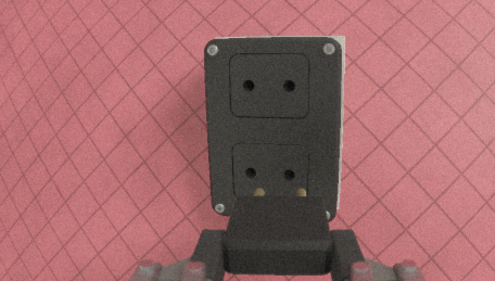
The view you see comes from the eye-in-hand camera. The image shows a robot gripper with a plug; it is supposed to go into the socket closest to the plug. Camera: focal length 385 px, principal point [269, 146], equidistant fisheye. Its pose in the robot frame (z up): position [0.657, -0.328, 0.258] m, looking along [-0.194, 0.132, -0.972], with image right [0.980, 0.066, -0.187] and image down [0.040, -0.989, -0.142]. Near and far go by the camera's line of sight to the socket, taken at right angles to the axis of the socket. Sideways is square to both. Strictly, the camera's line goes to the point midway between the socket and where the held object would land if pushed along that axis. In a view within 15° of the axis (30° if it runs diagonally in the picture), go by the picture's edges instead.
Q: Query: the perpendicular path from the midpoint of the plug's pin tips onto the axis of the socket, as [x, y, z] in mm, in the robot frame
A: [-7.4, 3.8, 1.6]

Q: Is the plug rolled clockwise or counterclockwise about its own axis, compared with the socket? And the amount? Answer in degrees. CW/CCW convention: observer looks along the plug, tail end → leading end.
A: 0°

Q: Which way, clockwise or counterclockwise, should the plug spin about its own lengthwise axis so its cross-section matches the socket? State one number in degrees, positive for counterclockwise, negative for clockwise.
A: 0

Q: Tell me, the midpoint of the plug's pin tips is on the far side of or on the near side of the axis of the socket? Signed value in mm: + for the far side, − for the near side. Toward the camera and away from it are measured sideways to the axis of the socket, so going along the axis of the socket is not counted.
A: 0

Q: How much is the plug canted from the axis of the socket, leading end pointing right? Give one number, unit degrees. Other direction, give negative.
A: -9

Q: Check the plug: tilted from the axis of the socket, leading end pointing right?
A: no
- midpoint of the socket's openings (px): [269, 174]
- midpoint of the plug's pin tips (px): [280, 192]
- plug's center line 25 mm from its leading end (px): [279, 218]
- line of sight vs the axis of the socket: 22°
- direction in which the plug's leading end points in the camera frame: [0.04, -0.30, 0.95]
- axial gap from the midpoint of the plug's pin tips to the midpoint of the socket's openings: 12 mm
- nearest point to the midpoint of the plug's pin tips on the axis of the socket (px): [264, 182]
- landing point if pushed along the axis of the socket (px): [284, 182]
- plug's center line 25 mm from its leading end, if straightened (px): [269, 215]
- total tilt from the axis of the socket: 9°
